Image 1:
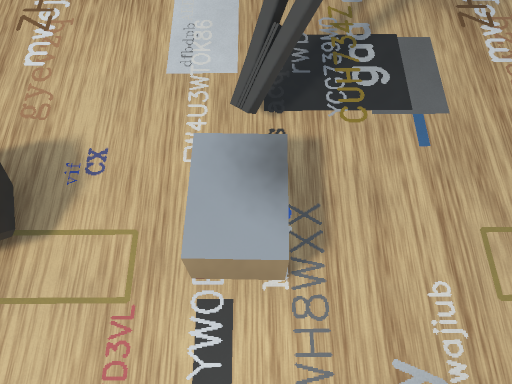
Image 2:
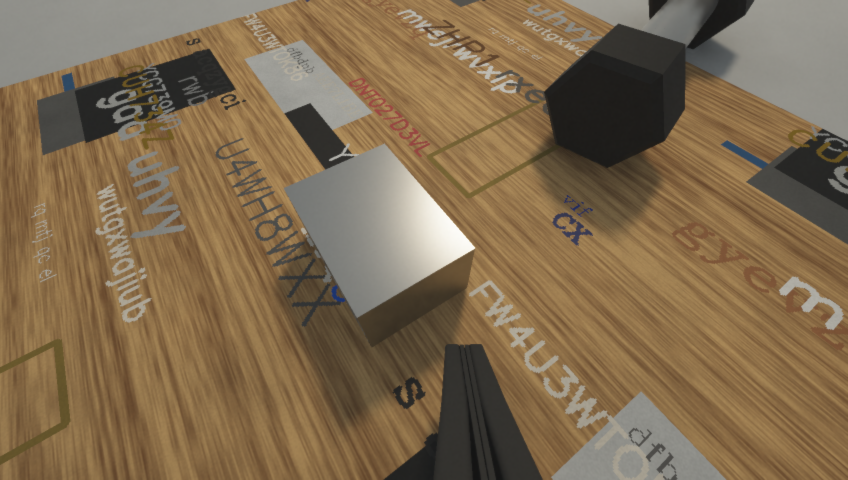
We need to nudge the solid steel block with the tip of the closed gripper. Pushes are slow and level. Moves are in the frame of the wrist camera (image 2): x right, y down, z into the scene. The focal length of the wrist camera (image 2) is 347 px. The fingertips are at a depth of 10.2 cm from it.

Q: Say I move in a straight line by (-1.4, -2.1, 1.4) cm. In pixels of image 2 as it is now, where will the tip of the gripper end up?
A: (417, 281)

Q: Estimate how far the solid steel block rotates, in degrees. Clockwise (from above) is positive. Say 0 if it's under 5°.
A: 0

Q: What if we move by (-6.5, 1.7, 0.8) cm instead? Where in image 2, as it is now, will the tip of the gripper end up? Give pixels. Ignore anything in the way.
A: (255, 406)

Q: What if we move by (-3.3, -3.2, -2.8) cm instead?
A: (325, 257)

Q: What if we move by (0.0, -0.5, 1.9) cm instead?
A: (457, 327)

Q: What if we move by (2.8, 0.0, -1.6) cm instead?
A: (585, 382)
